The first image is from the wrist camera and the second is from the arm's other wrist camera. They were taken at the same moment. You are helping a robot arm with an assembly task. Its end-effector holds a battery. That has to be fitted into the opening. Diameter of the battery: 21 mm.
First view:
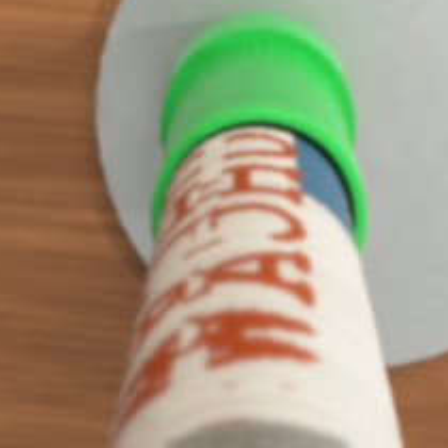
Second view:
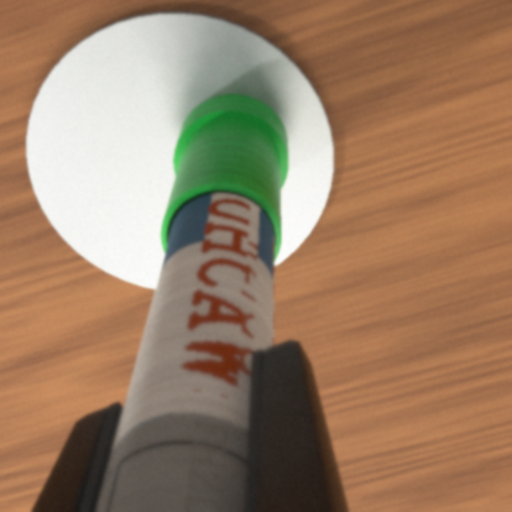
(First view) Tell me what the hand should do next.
It's lined up and straight, so push it straight in.
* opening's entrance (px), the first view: x=258, y=218
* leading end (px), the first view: x=254, y=219
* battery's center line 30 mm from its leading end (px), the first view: x=255, y=363
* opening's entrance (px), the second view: x=221, y=238
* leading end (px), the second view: x=222, y=238
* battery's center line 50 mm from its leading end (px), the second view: x=195, y=444
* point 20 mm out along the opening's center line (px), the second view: x=212, y=302
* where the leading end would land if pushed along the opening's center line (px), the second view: x=222, y=238
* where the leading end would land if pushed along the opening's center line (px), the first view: x=254, y=218
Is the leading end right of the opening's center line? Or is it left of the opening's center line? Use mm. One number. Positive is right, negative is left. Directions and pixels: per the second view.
0
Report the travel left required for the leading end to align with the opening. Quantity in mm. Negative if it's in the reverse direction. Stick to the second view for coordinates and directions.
0
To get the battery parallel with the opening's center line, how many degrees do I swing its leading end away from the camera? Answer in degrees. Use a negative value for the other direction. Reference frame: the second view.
0
